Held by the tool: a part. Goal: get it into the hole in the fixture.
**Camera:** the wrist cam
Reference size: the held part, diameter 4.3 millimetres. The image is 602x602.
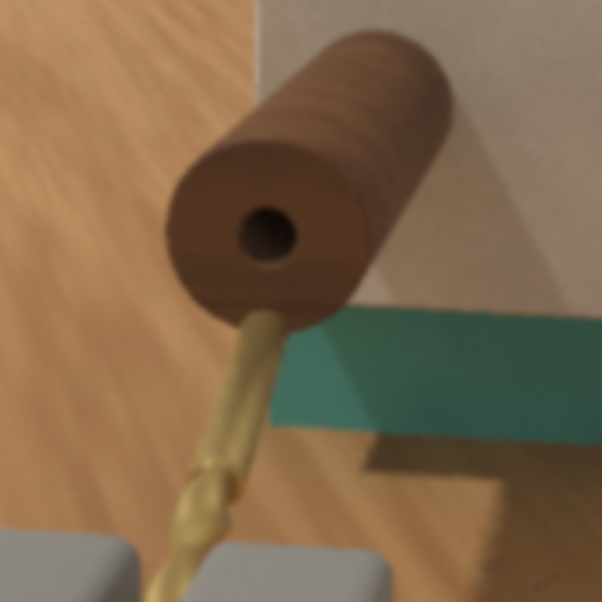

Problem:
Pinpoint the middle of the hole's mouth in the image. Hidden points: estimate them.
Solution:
[267, 236]

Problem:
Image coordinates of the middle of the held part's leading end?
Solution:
[264, 331]

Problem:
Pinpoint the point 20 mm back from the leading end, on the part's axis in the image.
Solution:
[229, 442]

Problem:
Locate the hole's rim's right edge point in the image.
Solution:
[296, 237]

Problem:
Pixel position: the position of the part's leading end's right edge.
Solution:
[284, 330]

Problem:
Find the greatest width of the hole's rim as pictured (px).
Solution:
60

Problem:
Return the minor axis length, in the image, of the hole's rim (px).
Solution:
56

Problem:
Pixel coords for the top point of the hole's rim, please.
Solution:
[266, 208]

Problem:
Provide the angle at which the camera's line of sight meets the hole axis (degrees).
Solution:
22

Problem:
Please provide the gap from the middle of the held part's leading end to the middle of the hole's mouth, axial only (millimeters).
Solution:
0

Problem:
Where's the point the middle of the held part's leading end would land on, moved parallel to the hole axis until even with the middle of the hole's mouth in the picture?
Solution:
[265, 329]

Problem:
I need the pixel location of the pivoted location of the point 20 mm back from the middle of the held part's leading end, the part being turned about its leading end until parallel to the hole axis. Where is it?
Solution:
[198, 424]

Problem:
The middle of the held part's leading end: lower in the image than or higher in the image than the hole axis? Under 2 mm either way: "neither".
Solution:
Lower

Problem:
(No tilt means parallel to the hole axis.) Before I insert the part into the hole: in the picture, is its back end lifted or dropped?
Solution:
Dropped

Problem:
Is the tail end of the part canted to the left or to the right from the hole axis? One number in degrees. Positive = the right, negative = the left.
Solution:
6
